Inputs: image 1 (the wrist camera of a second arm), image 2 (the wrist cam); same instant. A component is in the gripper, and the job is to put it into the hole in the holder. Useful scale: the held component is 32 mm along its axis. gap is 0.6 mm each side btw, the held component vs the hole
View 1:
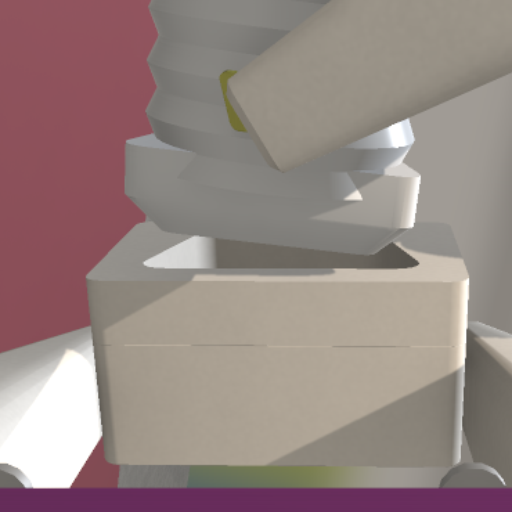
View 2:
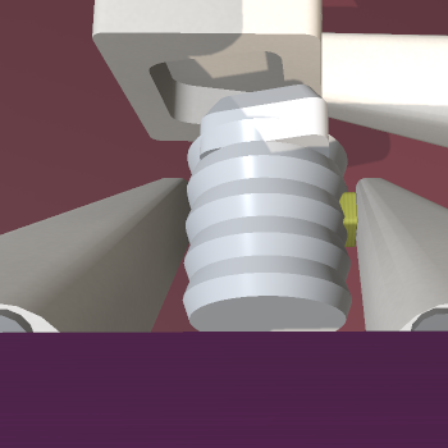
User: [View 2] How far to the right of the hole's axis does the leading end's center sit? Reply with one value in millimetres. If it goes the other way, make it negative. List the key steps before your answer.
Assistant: Leading end at x=268, y=123, hole at x=223, y=95
Gap along the axis ≈ 4.3 mm
Pushed straight in, it lands at x=268, y=98
Its miss has a component of 45.3 px to the right
Scale that way ≈ 6.31 px/mm
Offset = 45.3 / 6.31 = 7.2 mm
Answer: +7.2
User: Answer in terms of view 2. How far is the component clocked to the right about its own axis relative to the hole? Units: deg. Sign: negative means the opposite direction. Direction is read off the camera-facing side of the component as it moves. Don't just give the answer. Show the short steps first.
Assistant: Across its leading end, its midline runs from x=222, y=124 to x=313, y=122
Matched to the hole, that would run from x=222, y=124 to x=313, y=122
So it's rolled about 0°
Answer: 0
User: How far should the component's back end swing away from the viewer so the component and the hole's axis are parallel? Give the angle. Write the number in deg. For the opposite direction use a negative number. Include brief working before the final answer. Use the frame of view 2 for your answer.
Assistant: Leading end at x=268, y=123
30 mm back along its center line: x=268, y=306
If it were straight, that would be at x=264, y=311
The difference has a component of 3.2 px toward the viewer
At about 0.93 px/mm, that's 3.2 / 0.93 = 3.4 mm
Its back end leans asin(3.4 / 30) = 7° that way, so its leading end points away from the viewer
Answer: +7
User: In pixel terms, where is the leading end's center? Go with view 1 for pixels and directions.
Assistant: x=272, y=228
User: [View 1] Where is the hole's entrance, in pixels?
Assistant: x=285, y=248
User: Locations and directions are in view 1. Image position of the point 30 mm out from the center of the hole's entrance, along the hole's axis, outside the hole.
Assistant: x=279, y=2
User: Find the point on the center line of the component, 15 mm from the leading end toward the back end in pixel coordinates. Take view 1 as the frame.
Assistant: x=283, y=102
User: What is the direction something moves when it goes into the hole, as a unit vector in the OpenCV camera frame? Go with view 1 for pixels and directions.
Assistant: [0.00, 0.93, 0.37]
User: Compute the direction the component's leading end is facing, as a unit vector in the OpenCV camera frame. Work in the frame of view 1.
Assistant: [-0.11, 0.91, 0.39]
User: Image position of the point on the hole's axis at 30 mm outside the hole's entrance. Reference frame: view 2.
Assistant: x=217, y=282
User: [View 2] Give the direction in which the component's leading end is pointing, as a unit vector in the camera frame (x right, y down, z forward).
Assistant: [-0.03, -0.94, 0.33]
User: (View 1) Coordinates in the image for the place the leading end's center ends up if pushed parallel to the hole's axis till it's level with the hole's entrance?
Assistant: x=273, y=262
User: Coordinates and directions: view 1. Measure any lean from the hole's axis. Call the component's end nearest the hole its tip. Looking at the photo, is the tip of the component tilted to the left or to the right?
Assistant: To the left.
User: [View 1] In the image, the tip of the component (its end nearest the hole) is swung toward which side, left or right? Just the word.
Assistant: left
